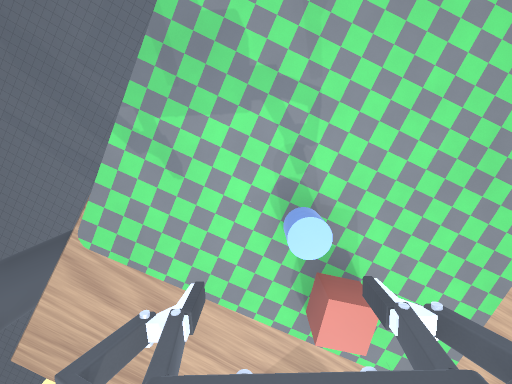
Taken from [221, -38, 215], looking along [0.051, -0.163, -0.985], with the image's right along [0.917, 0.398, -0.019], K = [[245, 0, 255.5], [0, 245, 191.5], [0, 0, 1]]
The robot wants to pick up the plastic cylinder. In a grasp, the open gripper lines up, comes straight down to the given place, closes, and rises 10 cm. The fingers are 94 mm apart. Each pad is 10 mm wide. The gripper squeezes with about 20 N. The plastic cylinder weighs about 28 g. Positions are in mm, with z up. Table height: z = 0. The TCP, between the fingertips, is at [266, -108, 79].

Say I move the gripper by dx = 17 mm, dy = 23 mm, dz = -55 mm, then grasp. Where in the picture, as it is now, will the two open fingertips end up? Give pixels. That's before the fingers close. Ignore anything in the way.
[250, 237] and [366, 233]

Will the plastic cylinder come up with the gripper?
Yes.
